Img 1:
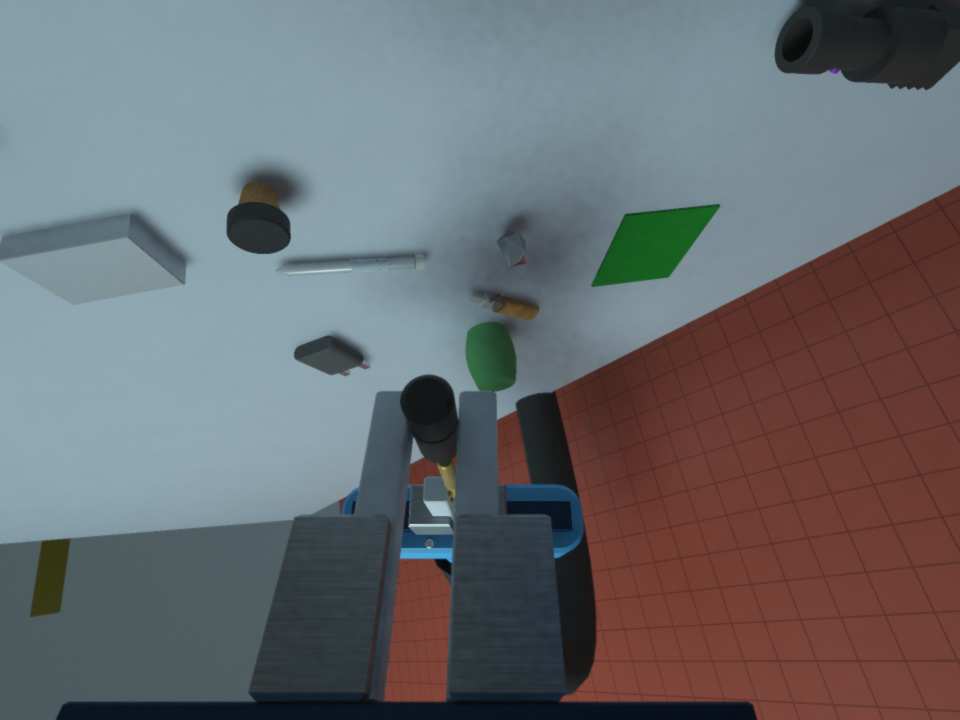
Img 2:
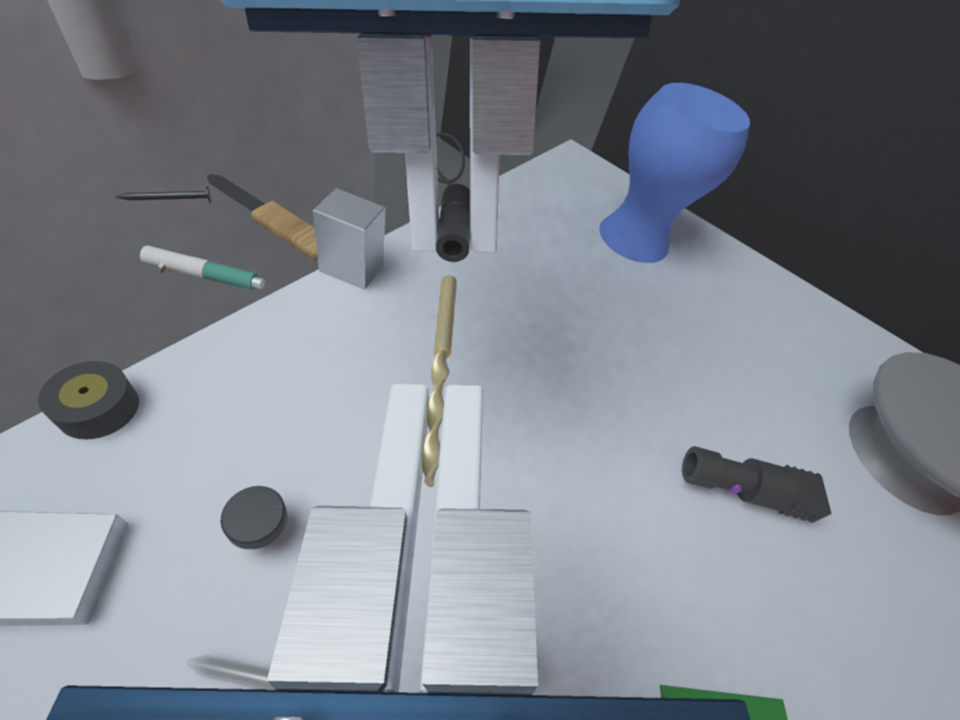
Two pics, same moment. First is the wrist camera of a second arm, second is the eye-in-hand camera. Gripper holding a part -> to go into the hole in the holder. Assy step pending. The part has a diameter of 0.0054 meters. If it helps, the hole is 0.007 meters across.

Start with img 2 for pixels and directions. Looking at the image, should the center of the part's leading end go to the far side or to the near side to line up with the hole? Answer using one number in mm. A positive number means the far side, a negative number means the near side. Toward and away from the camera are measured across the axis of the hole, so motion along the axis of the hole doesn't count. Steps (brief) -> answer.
Img 2: leading end at (449, 280), hole at (452, 248)
Img 1: leading end at (444, 460), hole at (439, 442)
Let g be the gap along the axis, d the offset away from img 2's camera, and s the offset to the right in img 2
s ≈ 0.0 mm
In img 2 it looks 10.6 mm out along the axis: 0.61 g + 0.8 d = 10.6
In img 1 it looks 6.3 mm out along the axis: 0.3 g - 0.94 d + 0.18 s = 6.3
Solving: g = 18.4 mm, d = -0.8 mm
Final answer: +0.8
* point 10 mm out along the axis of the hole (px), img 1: (442, 451)
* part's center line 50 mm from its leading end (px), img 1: (453, 491)
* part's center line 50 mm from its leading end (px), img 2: (437, 398)
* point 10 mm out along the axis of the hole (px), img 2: (450, 266)
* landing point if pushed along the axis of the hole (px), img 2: (452, 246)
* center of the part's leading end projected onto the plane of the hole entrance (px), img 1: (439, 444)

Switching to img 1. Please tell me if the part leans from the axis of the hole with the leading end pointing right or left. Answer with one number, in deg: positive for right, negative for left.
0
